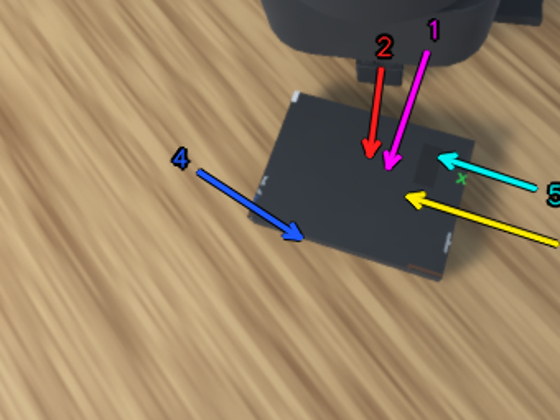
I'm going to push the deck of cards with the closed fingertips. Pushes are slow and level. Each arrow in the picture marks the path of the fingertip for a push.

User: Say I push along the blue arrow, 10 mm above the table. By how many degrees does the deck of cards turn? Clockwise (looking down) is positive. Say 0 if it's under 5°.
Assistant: -27
